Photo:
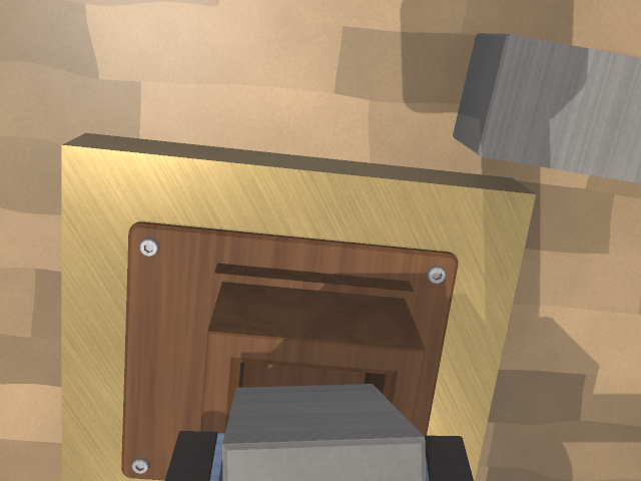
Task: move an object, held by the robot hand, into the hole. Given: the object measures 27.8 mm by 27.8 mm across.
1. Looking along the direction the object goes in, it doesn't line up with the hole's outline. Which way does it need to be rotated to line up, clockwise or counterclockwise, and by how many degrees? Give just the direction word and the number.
clockwise 6

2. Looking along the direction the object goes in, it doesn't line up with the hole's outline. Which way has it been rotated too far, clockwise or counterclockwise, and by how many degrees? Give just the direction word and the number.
counterclockwise 6

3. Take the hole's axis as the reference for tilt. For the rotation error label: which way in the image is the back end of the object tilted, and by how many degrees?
Right, 3°

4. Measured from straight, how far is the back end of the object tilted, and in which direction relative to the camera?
20°, toward the camera
